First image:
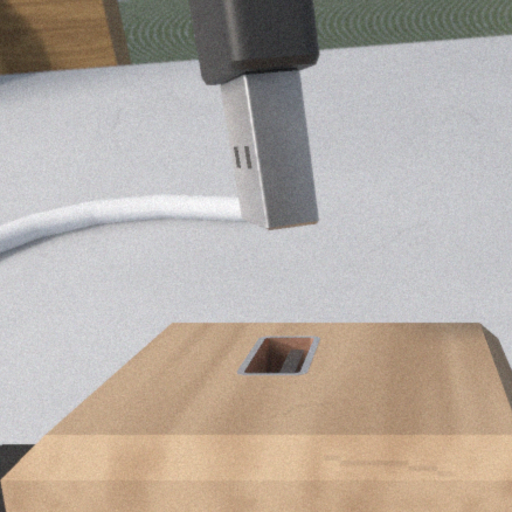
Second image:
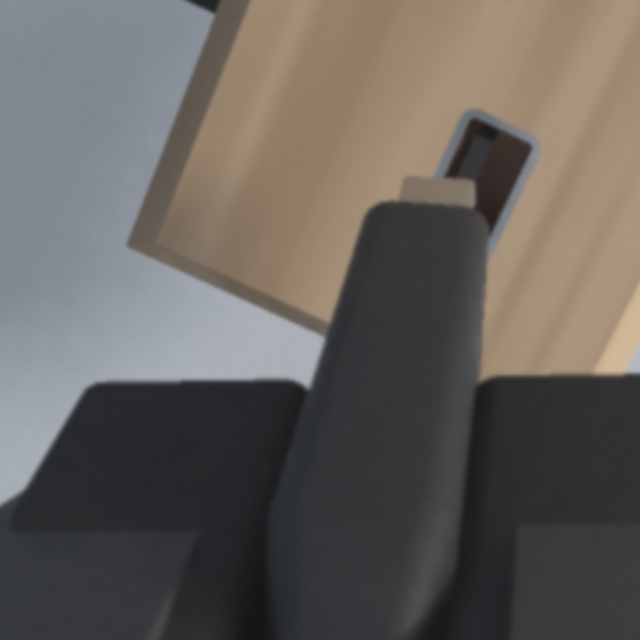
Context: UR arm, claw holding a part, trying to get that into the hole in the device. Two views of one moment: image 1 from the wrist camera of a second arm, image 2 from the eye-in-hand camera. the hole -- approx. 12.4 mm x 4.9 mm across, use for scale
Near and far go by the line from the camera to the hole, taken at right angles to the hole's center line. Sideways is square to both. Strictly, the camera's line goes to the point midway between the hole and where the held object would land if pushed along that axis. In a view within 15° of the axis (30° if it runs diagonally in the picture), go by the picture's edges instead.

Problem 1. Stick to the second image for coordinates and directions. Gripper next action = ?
Swing the part's rear end 6° left, pivoting on its tip. Twist it 20° clockwise, as seen from its rear end. Then guide it straight in.

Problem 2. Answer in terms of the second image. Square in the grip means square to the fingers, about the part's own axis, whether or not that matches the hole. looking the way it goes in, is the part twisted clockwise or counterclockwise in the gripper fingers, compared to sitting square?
clockwise

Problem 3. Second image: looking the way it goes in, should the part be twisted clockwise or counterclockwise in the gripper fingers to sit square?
counterclockwise
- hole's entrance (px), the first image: (281, 354)
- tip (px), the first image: (278, 222)
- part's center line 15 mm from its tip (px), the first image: (251, 36)
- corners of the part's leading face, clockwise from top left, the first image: (241, 220), (288, 214), (320, 223), (267, 231)
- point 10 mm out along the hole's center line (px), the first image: (275, 245)
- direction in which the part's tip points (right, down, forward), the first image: [0.10, 0.94, 0.34]
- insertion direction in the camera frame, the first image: [0.00, 0.94, 0.34]
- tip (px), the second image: (435, 264)
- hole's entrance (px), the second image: (467, 205)
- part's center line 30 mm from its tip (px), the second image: (391, 503)
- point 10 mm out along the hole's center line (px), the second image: (446, 251)
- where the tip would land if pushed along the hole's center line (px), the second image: (461, 208)
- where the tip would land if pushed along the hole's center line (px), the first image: (285, 353)

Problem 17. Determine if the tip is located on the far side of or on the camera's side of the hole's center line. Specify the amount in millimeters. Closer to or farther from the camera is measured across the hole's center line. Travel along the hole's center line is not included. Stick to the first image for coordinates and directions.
0 mm
